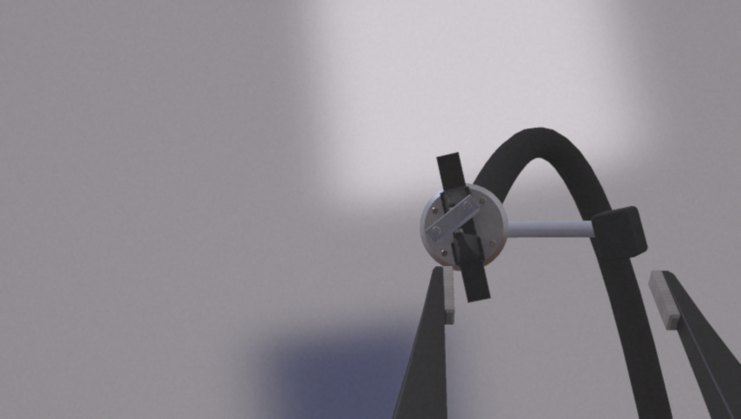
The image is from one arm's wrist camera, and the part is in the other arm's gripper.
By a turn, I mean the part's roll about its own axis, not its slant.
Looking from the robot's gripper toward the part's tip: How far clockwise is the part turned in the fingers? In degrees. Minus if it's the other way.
27
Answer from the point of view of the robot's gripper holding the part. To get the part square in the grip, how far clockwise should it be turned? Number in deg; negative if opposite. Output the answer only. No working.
-27
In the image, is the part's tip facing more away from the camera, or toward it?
Toward
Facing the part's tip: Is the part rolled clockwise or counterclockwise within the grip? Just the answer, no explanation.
Counterclockwise
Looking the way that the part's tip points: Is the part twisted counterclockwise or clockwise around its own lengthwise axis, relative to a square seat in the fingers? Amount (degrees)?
Clockwise, 27 deg
